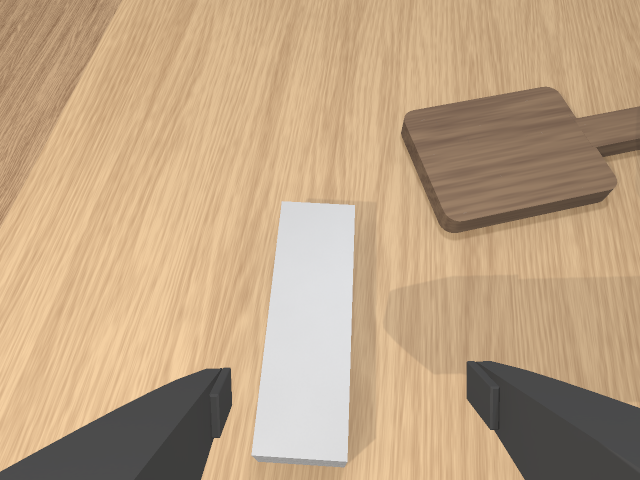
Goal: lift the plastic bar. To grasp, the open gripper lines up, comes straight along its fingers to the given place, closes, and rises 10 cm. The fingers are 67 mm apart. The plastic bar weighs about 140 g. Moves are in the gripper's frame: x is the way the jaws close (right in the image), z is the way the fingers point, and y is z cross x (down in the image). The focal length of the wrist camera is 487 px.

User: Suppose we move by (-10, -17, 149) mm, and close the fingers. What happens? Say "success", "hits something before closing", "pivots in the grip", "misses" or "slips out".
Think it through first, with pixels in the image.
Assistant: Open fingertips: (253, 257) and (367, 255)
Their height above the table: 7 mm
Way in: clear.
The fingers overlap it by 30 mm from their tips.
Width at the pads: 42 mm
Once gripped, the pads press on it head-on.
Weight: about 140 g
Center of mass: (310, 323)
The pads can hold that.
Answer: success
